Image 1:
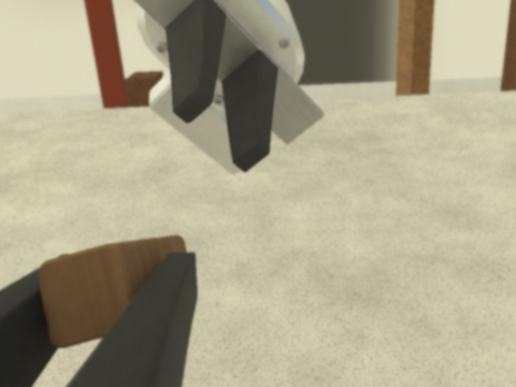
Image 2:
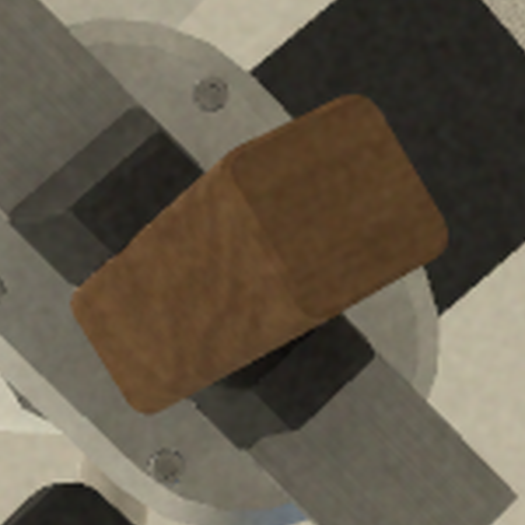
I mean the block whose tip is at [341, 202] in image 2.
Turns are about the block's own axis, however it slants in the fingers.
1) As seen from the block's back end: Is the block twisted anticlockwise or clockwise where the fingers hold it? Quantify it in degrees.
14.3 degrees anticlockwise
